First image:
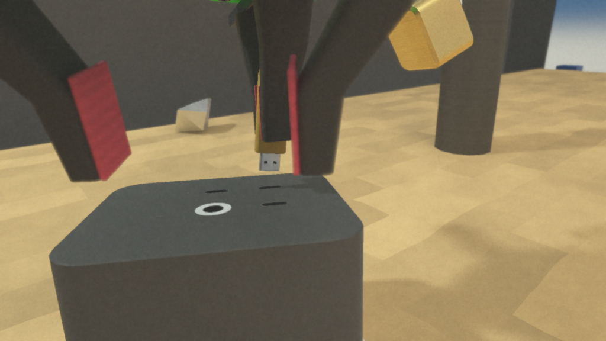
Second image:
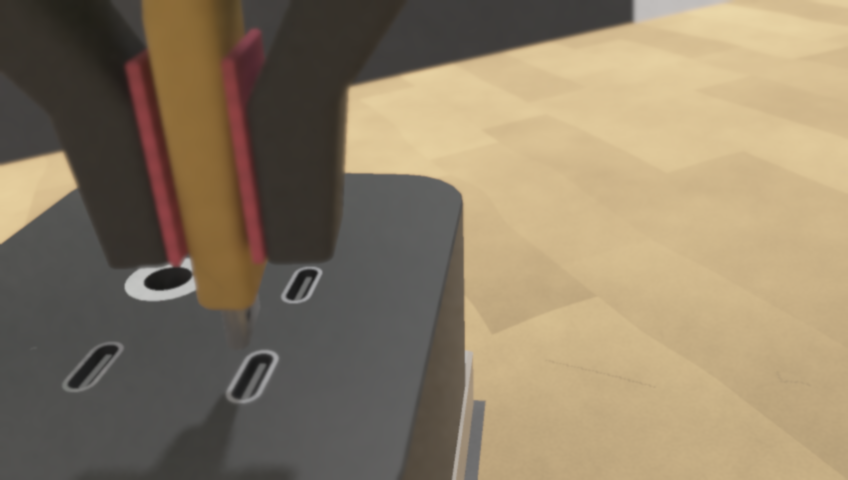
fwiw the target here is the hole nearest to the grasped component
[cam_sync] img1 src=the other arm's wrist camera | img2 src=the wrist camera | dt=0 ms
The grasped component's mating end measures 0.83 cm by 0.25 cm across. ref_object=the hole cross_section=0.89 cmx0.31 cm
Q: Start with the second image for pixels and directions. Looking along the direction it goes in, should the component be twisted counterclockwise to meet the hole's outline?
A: No.

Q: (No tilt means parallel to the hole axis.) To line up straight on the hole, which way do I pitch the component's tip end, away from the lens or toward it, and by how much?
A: Toward the lens, 7°

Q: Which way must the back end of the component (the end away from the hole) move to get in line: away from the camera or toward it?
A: Away from the camera
